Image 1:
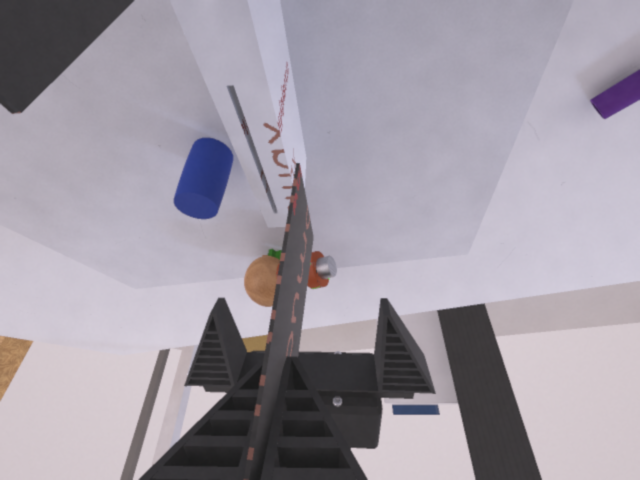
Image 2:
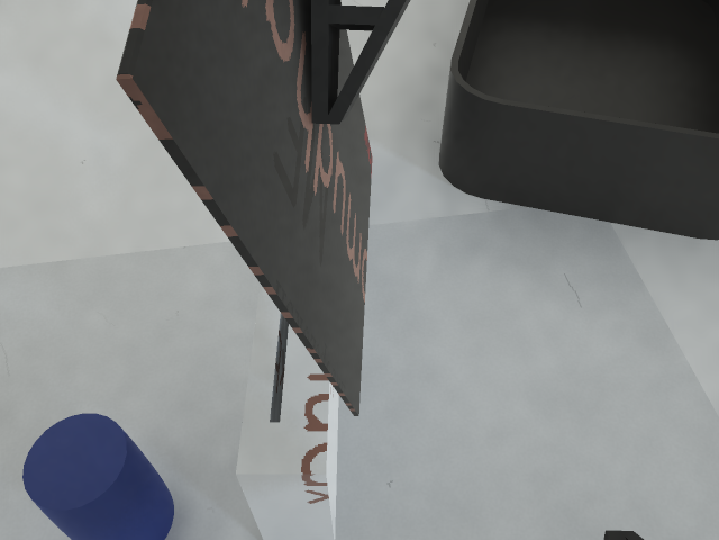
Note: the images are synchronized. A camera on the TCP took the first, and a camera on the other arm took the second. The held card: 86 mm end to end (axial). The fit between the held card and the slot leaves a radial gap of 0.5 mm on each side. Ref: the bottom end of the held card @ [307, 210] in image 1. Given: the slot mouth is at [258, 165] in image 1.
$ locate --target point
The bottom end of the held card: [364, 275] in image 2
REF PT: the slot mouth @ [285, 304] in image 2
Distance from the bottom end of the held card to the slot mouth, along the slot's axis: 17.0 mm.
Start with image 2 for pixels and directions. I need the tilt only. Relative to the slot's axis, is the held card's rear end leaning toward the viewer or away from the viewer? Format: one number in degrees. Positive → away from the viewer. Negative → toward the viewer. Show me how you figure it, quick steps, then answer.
If it were straight, the held card would be seen about 38° from end-on
It's seen about 25° from end-on
Its rear end leans 38 - 25 = 13° toward the viewer, so its tip points away from the viewer
So: -13

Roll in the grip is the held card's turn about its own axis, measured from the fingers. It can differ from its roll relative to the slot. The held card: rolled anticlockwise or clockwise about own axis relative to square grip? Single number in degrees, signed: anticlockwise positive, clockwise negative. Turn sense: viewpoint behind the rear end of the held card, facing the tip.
1

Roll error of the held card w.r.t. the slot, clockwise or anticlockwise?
Clockwise

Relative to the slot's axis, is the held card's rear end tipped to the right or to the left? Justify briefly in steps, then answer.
Tip at [364, 275]
50 mm back along its center line: [311, 107]
If it were straight, that would be at [365, 37]
The difference has a component of 61.6 px to the left
At about 7.93 px/mm, that's 61.6 / 7.93 = 7.8 mm
Its rear end leans asin(7.8 / 50) = 9° that way, so its tip points to the right
So: Left

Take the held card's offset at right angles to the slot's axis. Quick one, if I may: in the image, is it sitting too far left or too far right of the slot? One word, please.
right

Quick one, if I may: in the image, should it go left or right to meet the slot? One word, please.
left

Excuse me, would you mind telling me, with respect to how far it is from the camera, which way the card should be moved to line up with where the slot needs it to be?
Farther from the camera

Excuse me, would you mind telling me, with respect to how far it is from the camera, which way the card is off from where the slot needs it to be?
Too near the camera
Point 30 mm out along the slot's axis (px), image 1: [245, 236]
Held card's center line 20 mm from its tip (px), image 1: [299, 269]
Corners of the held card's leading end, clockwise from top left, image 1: [296, 165], [300, 165], [313, 235], [311, 235]
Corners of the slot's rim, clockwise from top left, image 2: [290, 215], [298, 215], [280, 420], [269, 420]
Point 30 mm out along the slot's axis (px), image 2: [270, 208]
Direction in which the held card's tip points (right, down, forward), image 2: [0.13, 0.42, 0.90]
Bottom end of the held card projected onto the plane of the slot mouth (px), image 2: [364, 324]
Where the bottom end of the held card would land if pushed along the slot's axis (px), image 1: [309, 173]
